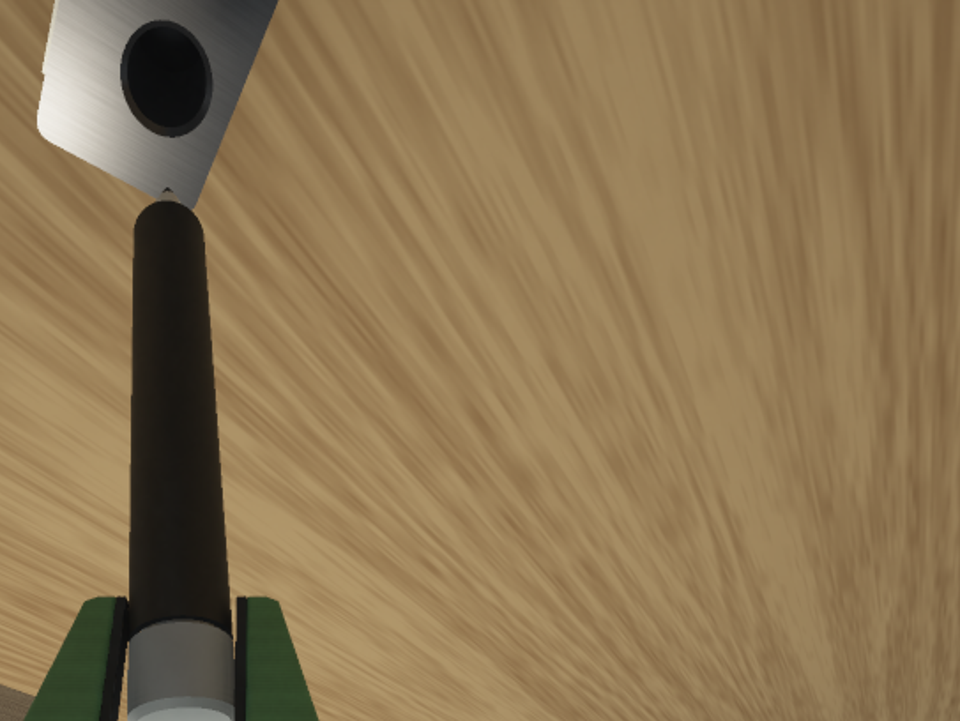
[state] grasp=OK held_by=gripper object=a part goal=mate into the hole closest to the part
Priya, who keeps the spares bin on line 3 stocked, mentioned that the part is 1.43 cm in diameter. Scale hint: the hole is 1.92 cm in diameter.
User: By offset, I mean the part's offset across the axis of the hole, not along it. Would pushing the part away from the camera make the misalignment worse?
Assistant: Yes
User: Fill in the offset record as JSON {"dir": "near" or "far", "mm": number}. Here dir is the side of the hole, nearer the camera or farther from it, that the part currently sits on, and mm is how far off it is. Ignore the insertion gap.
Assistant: {"dir": "far", "mm": 4.0}
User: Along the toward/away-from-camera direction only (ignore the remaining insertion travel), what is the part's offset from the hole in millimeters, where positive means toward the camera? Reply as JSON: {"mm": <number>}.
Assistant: {"mm": -4.0}
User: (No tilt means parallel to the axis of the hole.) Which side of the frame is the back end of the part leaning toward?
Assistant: Right
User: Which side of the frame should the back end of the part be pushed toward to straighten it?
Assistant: Left
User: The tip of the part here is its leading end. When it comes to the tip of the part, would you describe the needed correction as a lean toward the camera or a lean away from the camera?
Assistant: Away
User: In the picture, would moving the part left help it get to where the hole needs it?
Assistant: Yes
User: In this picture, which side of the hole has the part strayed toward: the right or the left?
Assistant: It has strayed toward the right.
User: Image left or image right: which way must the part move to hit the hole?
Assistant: Image left
